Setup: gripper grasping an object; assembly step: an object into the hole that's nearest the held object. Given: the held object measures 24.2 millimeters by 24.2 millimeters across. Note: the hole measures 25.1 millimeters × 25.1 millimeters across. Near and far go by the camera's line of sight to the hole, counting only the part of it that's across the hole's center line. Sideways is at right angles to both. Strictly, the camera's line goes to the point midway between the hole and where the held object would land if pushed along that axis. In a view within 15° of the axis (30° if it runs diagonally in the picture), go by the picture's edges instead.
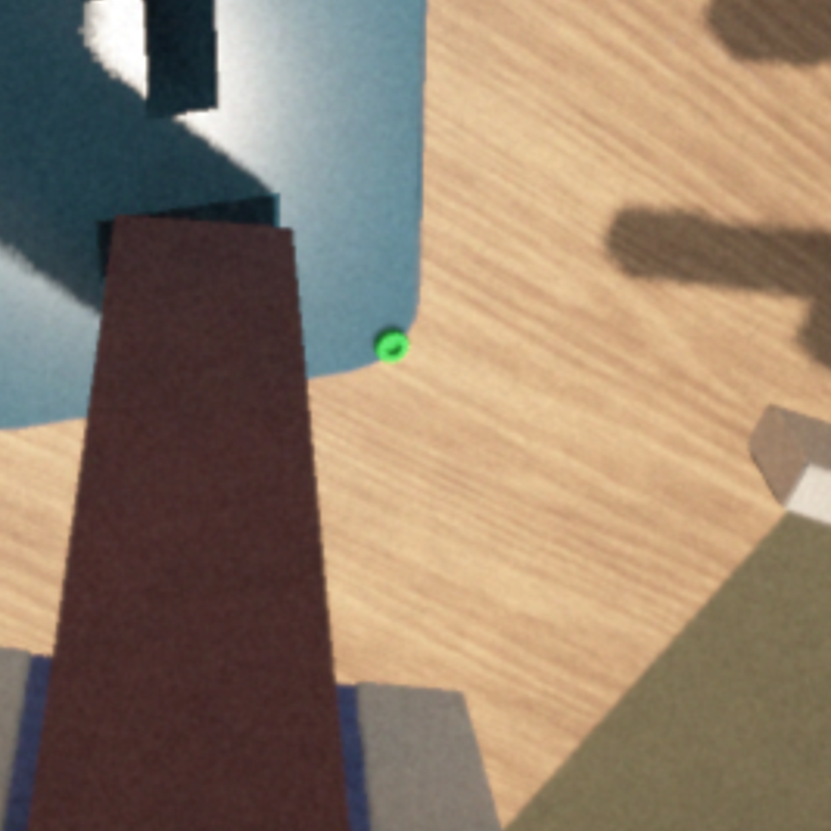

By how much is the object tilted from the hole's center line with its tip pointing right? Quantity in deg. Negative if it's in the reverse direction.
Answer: 14

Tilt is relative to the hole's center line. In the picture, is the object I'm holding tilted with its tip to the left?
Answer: No

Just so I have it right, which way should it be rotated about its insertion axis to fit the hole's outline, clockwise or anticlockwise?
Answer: Anticlockwise

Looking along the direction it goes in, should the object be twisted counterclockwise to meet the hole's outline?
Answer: Yes.

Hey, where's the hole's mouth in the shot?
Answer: (191, 287)

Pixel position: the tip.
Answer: (197, 297)

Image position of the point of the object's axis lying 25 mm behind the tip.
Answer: (194, 405)

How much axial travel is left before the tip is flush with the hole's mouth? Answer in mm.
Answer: 3.3 mm

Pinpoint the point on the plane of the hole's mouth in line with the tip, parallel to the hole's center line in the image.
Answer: (191, 285)

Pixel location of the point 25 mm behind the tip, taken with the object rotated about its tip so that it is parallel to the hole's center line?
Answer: (249, 403)
